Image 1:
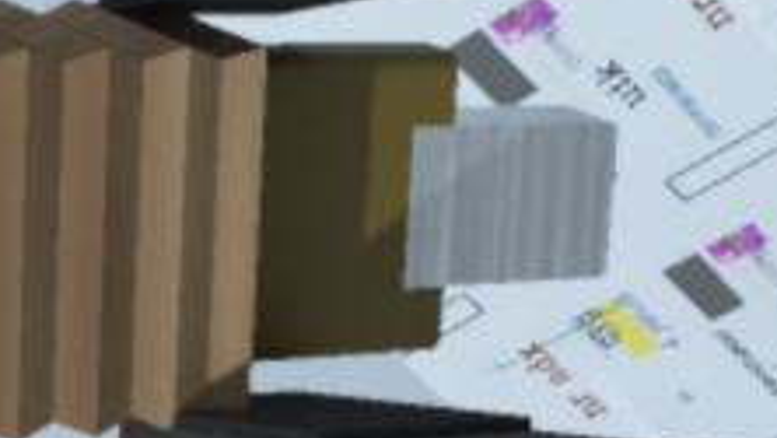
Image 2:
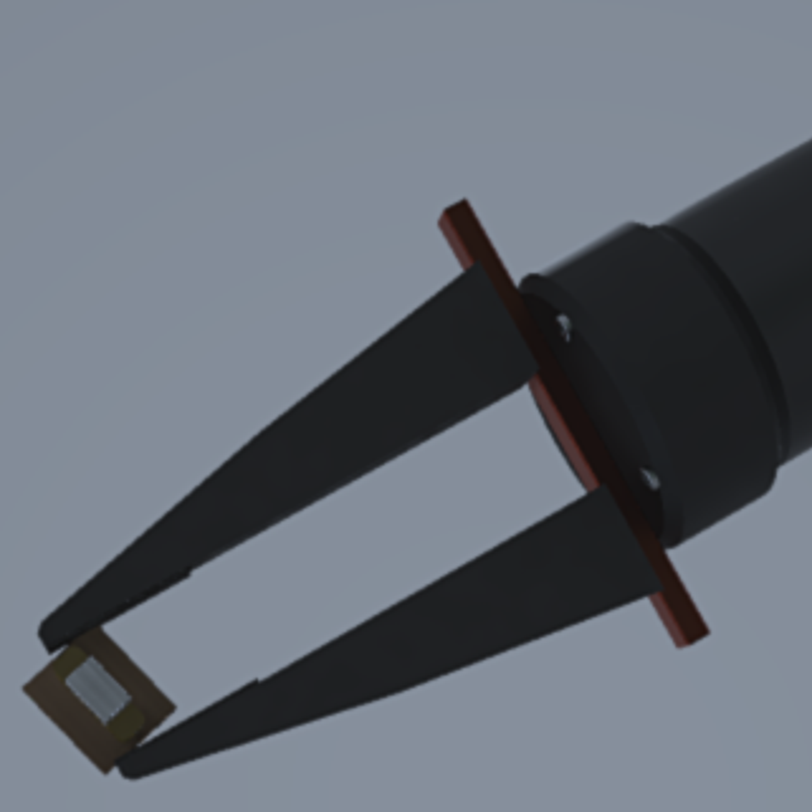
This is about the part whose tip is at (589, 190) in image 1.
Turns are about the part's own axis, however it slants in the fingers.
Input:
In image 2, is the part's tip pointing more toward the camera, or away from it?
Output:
toward
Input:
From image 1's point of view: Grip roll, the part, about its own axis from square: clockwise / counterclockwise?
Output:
clockwise
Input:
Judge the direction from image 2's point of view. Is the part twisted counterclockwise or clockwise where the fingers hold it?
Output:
counterclockwise
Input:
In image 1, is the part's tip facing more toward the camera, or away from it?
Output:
away
